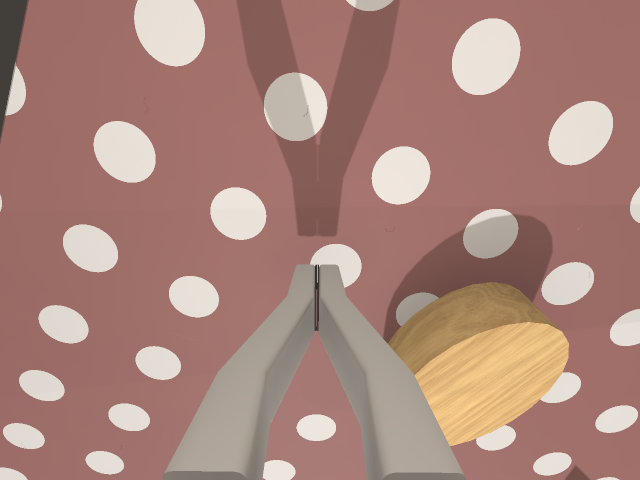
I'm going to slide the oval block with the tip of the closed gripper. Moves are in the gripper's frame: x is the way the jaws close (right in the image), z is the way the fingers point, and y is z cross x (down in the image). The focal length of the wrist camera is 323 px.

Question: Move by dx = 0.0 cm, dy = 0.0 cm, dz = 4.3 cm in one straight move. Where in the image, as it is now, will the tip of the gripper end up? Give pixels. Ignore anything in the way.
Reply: [317, 245]

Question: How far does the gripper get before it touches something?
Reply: About 2.4 cm
